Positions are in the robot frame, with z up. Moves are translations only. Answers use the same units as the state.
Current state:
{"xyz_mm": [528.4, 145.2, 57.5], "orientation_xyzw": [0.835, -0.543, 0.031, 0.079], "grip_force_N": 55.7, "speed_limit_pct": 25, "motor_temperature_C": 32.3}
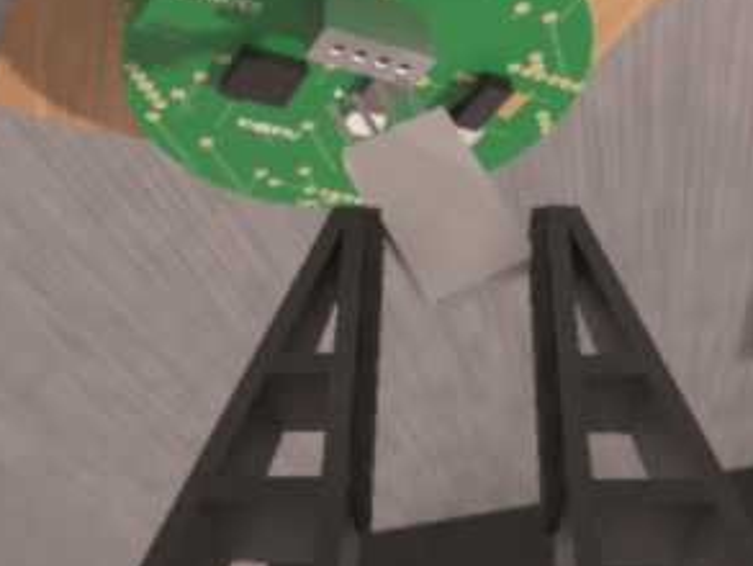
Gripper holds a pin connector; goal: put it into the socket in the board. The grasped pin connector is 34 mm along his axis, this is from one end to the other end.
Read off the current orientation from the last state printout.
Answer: [0.835, -0.543, 0.031, 0.079]
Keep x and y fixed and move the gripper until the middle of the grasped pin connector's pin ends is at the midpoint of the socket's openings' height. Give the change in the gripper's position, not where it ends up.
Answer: [0.0, 0.0, -3.5]
